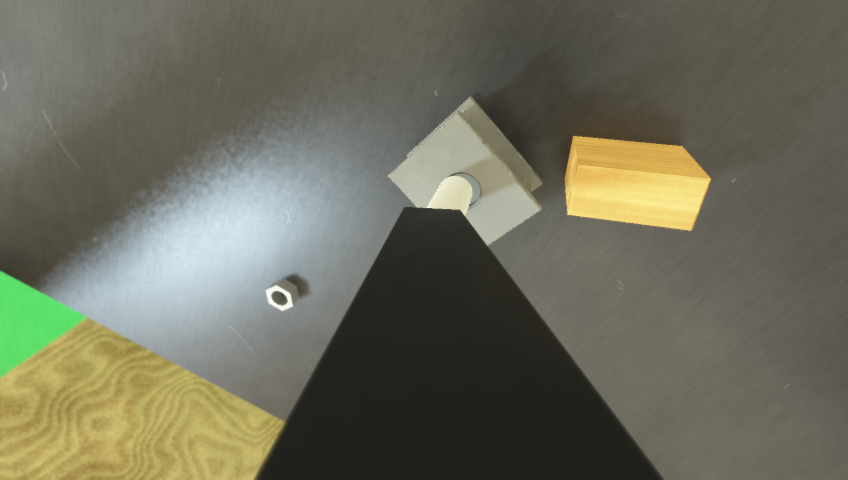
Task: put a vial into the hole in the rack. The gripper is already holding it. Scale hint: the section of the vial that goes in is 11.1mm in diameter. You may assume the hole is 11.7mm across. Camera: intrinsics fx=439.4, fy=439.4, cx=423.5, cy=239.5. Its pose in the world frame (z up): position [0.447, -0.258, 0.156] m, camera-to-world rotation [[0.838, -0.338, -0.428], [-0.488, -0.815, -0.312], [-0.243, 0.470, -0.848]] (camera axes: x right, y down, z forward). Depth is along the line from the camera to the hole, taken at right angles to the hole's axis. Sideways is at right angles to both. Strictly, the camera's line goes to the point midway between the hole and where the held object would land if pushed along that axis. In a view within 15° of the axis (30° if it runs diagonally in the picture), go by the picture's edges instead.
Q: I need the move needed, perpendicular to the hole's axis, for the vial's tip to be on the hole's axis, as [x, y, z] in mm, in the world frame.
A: [1.5, -1.0, 0.0]

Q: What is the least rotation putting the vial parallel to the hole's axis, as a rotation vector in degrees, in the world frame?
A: [0, 0, 0]

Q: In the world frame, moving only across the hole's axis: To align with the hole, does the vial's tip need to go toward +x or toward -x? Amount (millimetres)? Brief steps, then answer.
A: Move to the right ≈ 1.7 mm, along [0.63, -0.78, 0.00]
Move away from the viewer ≈ -0.5 mm, along [-0.78, -0.63, 0.00]
x: 1.7 × 0.63 + -0.5 × -0.78 = 1.5 mm
Answer: 1.5 mm +x

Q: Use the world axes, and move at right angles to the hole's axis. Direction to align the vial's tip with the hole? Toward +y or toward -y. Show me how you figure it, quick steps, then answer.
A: Move to the right ≈ 1.7 mm, along [0.63, -0.78, 0.00]
Move away from the viewer ≈ -0.5 mm, along [-0.78, -0.63, 0.00]
y: 1.7 × -0.78 + -0.5 × -0.63 = -1.0 mm
Answer: -y

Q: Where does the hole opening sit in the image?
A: (461, 191)

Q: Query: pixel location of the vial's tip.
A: (456, 191)

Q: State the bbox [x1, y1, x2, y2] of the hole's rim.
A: [444, 174, 479, 208]

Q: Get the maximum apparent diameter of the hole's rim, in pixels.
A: 36

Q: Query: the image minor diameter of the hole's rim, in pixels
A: 33

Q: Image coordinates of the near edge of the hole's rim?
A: (468, 176)

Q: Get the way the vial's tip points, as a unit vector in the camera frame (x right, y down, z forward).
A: [0.24, -0.47, 0.85]

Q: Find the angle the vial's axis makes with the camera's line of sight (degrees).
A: 24

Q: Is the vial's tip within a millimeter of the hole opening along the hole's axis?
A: yes

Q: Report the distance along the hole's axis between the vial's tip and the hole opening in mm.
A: 0.2 mm

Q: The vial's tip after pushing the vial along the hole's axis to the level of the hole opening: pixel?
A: (456, 190)

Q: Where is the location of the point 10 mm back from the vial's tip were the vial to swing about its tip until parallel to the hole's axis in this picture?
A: (450, 203)
